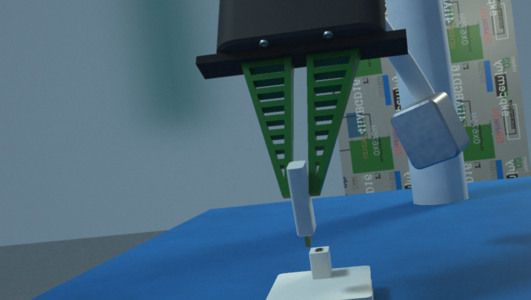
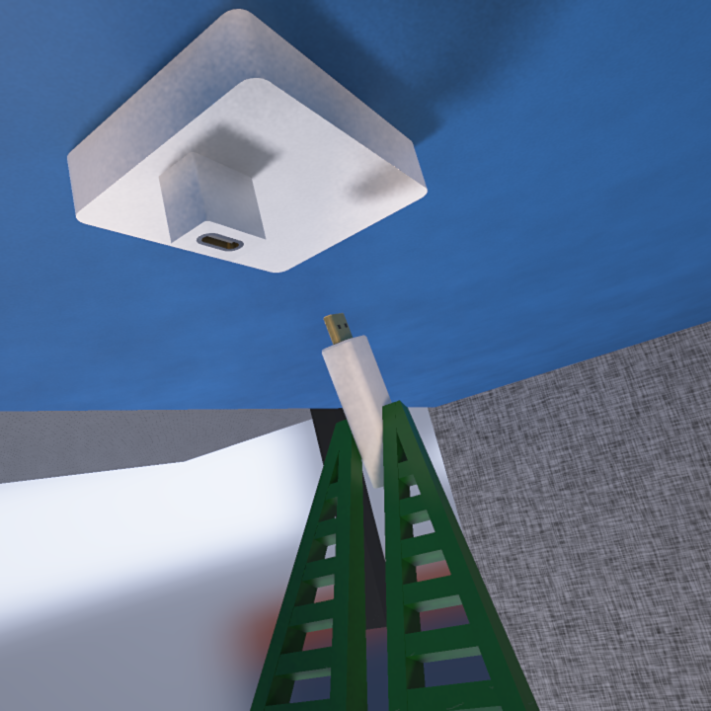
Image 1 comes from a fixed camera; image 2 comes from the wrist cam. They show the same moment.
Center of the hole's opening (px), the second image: (220, 242)
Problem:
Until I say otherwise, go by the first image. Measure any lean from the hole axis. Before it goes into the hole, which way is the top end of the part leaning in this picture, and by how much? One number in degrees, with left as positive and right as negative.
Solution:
2°
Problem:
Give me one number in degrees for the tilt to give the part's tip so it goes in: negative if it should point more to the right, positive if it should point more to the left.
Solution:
+2°
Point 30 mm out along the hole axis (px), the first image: (312, 195)
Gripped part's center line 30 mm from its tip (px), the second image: (378, 432)
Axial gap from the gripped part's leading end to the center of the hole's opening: 10 mm
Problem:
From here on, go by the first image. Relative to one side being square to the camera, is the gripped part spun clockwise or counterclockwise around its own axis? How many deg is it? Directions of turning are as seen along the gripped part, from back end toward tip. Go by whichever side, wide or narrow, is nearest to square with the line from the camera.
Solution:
Hard to tell from this view: somewhere between 17° clockwise and 11° counterclockwise. A closer look or another angle would help.
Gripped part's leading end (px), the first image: (309, 244)
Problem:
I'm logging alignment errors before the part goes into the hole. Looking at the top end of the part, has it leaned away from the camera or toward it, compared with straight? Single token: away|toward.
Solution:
toward
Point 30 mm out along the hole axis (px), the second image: (253, 393)
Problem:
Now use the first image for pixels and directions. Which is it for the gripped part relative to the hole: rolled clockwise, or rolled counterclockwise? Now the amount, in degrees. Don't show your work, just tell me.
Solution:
Clockwise, 5°
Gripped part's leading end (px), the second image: (333, 315)
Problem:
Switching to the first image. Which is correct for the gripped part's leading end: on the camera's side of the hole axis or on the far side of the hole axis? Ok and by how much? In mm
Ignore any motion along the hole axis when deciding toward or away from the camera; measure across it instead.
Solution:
Camera's side, 35 mm
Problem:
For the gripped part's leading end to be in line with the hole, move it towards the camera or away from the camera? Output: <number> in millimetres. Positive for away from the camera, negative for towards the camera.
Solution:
35
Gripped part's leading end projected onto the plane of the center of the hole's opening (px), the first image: (311, 265)
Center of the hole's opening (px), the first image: (319, 249)
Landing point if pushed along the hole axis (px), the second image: (323, 276)
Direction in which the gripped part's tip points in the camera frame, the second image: [-0.36, -0.93, 0.03]
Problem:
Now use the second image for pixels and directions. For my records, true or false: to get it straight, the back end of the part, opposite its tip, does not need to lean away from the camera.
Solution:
True
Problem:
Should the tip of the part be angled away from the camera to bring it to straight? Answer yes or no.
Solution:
yes
